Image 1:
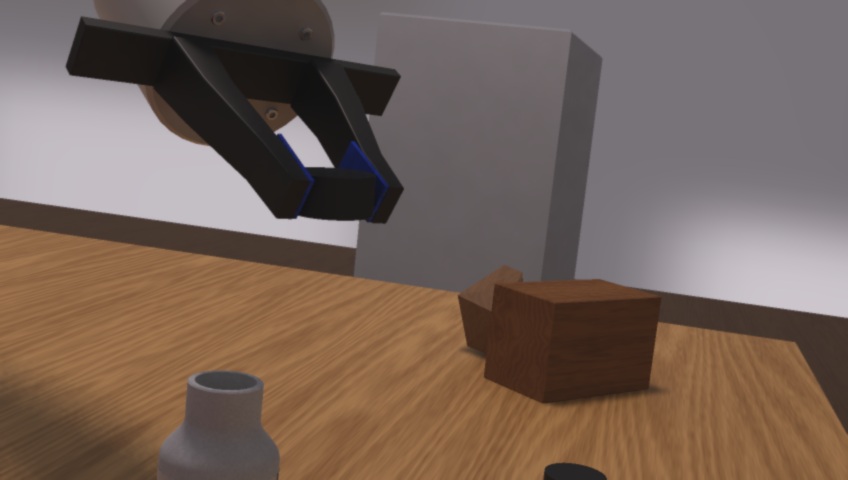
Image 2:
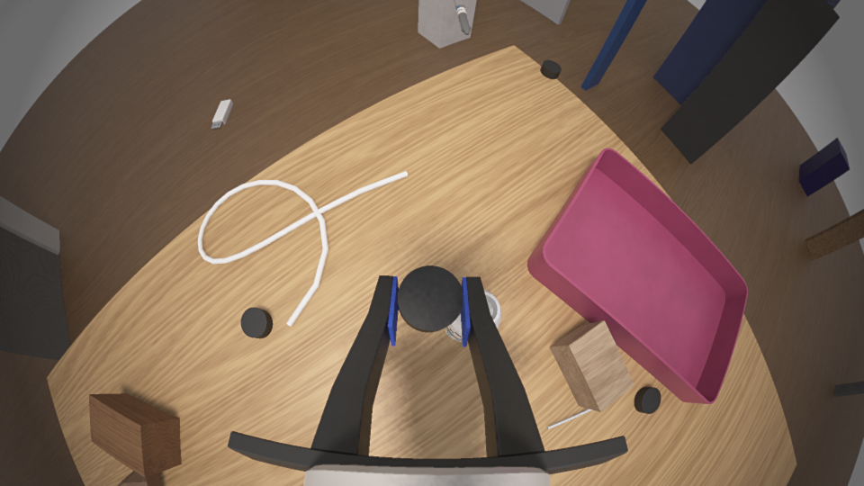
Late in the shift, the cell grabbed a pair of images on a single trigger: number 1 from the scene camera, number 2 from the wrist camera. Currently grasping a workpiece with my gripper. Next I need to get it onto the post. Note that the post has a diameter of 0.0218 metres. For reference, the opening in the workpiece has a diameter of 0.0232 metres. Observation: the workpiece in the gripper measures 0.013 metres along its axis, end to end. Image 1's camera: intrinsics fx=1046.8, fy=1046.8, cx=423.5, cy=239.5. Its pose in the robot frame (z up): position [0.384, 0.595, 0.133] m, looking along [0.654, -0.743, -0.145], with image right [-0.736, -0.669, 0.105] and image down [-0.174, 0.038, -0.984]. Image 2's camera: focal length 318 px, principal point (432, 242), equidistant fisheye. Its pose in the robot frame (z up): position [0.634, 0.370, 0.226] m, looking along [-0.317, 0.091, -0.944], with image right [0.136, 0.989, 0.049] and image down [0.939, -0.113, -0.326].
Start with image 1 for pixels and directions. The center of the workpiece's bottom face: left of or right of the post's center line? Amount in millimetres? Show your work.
Leading end at (331, 213), post at (226, 380)
Gap along the axis ≈ 48.4 mm
Pushed straight on, it lands at (317, 367)
Its miss has a component of 89.3 px right
Scale that way ≈ 3.36 px/mm
Offset = 89.3 / 3.36 = 26.6 mm
So: right, 26.6 mm
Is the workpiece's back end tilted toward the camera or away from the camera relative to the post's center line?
toward
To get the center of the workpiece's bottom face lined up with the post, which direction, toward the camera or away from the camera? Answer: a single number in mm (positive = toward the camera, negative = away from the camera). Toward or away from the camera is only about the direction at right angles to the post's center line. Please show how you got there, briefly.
Image 1: leading end at (331, 213), post at (226, 380)
Image 2: leading end at (428, 302), post at (482, 309)
Let g be the gap along the axis, d the offset away from image 1's camera, and s the offset to the right in image 1
s ≈ 26.5 mm
In image 1 it looks 52.0 mm out along the axis: 0.96 g + 0.29 d - 0.01 s = 52.0
In image 2 it looks -18.0 mm out along the axis: 0.24 g - 0.87 d - 0.44 s = -18.0
Solving: g = 48.2 mm, d = 20.6 mm
So: +20.6
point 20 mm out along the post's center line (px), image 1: (231, 313)
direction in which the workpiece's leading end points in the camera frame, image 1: [-0.07, 0.98, 0.18]
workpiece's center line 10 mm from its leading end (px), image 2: (430, 298)
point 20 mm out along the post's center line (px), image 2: (490, 304)
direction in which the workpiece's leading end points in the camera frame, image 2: [-0.09, 0.33, 0.94]
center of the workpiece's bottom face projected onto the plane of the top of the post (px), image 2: (425, 314)
